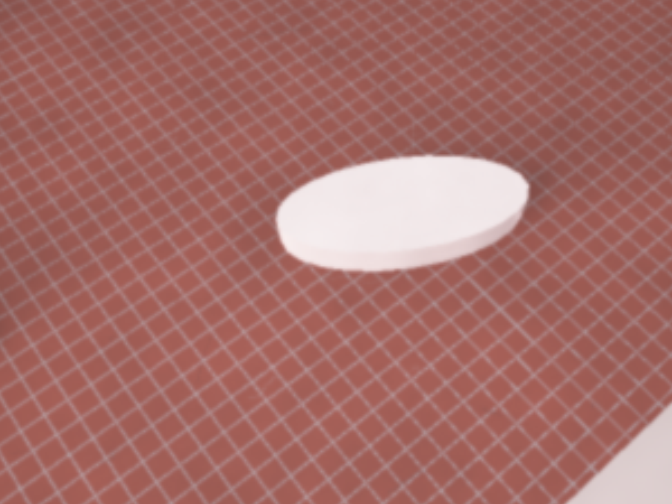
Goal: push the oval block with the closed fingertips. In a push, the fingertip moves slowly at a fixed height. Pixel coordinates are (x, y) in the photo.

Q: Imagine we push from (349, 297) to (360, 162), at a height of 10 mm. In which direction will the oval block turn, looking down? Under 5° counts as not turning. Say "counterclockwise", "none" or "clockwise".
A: clockwise
